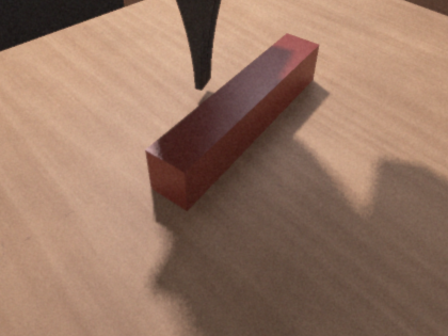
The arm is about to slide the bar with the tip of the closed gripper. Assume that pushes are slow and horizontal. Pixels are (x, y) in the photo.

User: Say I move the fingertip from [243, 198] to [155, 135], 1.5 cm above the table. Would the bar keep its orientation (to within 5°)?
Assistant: No.
